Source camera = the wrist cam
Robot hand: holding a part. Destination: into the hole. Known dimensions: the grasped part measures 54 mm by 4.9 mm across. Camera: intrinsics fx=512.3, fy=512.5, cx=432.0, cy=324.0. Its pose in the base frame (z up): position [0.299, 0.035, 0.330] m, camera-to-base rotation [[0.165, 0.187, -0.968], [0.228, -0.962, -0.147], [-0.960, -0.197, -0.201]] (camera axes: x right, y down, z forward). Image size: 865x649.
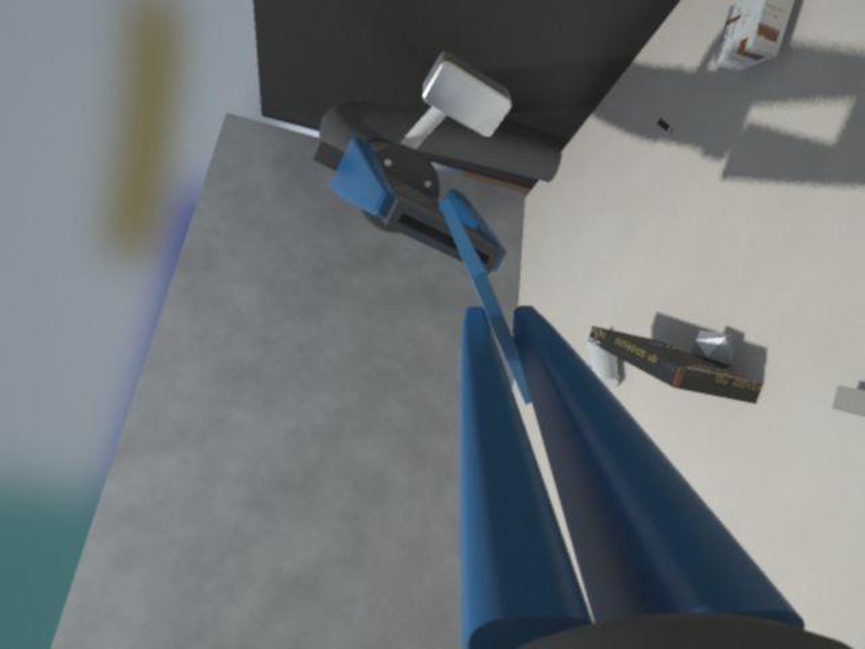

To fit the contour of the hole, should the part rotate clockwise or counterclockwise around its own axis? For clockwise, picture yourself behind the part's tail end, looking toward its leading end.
counterclockwise
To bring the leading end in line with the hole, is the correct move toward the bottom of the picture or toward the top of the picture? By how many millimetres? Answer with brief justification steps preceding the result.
Leading end at (463, 249), hole at (446, 239)
Gap along the axis ≈ 10.3 mm
Pushed straight in, it lands at (458, 244)
Its miss has a component of 5.3 px toward the bottom of the picture
Scale that way ≈ 1.88 px/mm
Offset = 5.3 / 1.88 = 2.8 mm
Final answer: 2.8 mm up
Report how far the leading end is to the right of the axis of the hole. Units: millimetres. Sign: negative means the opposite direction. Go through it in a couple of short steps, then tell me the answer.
Leading end at (463, 249), hole at (446, 239)
Gap along the axis ≈ 10.3 mm
Pushed straight in, it lands at (458, 244)
Its miss has a component of 12.0 px right
Scale that way ≈ 1.86 px/mm
Offset = 12.0 / 1.86 = 6.5 mm
Final answer: 6.5
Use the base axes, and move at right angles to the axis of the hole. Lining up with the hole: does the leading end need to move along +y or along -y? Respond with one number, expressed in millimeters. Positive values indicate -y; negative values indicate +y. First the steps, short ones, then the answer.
Move right ≈ -6.5 mm, along [-0.07, 0.29, -0.96]
Move toward the bottom of the picture ≈ -2.8 mm, along [-0.23, -0.94, -0.26]
y: -6.5 × 0.29 + -2.8 × -0.94 = 0.7 mm
Final answer: -0.7
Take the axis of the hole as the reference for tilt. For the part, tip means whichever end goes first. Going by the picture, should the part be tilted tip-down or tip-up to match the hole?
tip-down
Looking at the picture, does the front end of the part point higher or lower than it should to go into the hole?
higher
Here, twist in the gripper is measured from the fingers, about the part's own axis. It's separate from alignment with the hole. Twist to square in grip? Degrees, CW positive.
+23°
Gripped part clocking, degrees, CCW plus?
+23°
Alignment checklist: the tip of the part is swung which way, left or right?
right
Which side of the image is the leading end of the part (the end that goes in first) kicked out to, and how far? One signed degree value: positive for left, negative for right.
-9°
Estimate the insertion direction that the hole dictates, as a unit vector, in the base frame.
[-0.97, 0.20, 0.13]
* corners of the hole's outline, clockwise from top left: (402, 212), (491, 256), (486, 264), (397, 221)
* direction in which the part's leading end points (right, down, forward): [-0.09, -0.44, 0.89]
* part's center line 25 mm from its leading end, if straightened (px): (480, 264)
